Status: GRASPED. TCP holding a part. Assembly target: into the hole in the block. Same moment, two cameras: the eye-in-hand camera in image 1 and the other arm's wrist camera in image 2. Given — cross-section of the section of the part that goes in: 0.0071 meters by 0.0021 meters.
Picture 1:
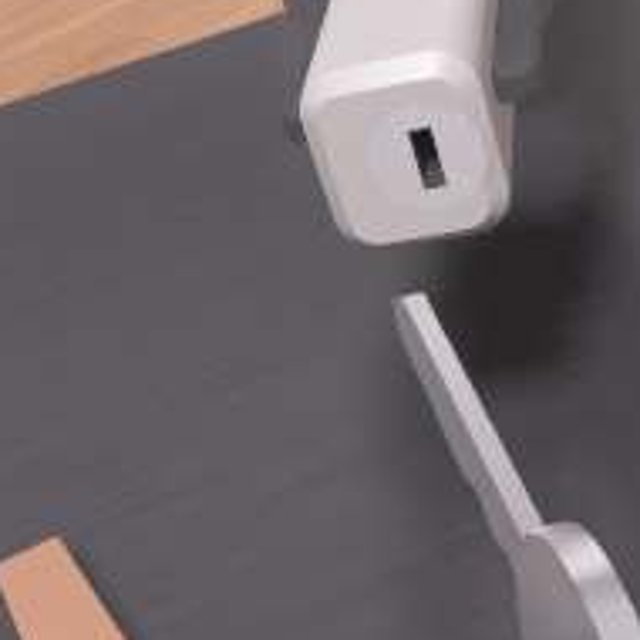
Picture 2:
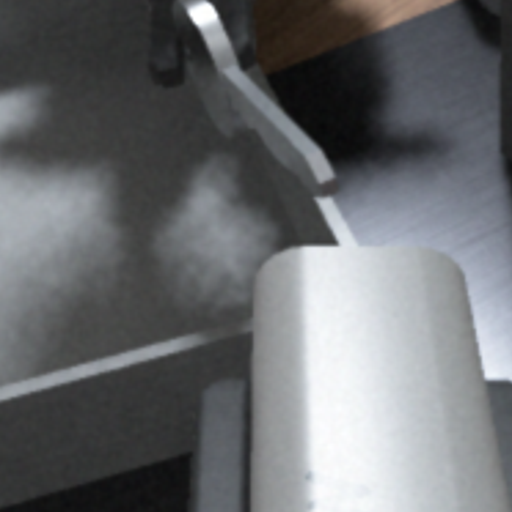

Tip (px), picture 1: (403, 304)
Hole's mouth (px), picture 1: (427, 158)
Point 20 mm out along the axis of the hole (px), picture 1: (413, 257)
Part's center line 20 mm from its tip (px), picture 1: (474, 446)
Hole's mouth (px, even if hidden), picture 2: (329, 323)
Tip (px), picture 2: (329, 187)
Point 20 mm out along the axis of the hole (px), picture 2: (321, 199)
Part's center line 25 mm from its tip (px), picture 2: (257, 112)
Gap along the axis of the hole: 24.8 mm
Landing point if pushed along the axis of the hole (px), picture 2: (340, 338)
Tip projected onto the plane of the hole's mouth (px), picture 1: (422, 176)
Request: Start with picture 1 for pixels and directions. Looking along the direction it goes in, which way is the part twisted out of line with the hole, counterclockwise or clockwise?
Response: It's twisted 13° clockwise out of line.
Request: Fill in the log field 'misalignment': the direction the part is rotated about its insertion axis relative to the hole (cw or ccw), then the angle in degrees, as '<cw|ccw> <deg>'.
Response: cw 13
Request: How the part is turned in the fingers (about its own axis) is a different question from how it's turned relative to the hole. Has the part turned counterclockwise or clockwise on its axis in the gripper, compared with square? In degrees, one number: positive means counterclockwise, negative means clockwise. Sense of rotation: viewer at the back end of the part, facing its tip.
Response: -1
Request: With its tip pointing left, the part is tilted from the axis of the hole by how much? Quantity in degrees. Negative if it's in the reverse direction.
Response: 23
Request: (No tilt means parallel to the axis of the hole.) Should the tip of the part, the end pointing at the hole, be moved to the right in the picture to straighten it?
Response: Yes
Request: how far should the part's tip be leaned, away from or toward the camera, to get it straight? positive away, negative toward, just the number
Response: +3°
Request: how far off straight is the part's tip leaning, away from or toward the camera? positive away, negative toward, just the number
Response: -3°
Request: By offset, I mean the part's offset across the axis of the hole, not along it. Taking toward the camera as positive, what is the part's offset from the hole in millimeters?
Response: -2.4 mm
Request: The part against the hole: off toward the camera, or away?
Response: away
